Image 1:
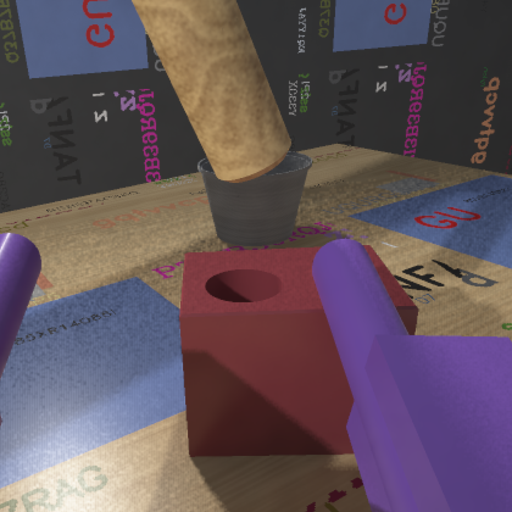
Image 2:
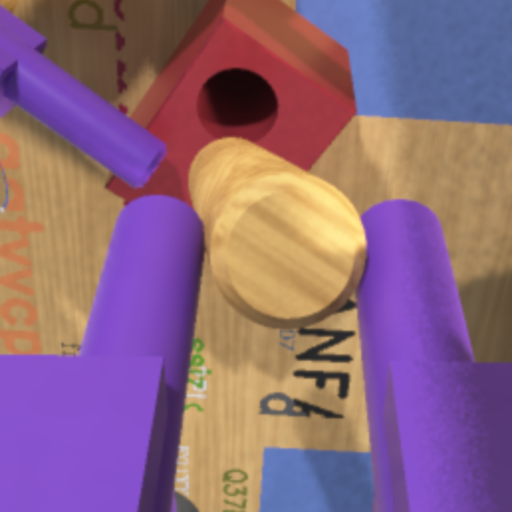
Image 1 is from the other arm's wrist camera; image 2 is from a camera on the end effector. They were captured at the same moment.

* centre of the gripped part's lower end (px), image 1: [255, 164]
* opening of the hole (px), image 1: [243, 284]
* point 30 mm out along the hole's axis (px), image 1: [242, 179]
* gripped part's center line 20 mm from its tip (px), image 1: [224, 92]
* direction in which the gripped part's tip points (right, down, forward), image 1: [0.45, 0.75, 0.48]
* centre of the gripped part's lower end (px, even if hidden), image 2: [231, 181]
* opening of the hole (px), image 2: [237, 107]
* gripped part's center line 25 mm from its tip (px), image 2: [240, 192]
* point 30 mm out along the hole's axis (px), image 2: [231, 158]
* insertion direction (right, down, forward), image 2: [0.01, -0.57, 0.82]
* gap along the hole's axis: 3.28 cm
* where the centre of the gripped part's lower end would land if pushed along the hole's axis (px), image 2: [237, 123]
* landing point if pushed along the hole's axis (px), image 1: [255, 280]
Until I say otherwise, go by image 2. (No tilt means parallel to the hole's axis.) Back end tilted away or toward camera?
toward
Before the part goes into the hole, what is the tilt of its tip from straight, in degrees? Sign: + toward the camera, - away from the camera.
-23°
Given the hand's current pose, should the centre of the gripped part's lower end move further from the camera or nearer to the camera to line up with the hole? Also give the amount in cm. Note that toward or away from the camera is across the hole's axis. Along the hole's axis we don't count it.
0.44 cm nearer
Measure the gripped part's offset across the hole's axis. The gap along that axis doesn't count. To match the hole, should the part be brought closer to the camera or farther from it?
Closer
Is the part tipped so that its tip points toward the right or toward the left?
Its tip points toward the left.
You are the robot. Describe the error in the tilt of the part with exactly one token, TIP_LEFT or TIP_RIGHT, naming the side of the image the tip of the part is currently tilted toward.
TIP_LEFT
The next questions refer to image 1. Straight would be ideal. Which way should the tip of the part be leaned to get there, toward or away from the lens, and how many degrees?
Toward the lens, 9°
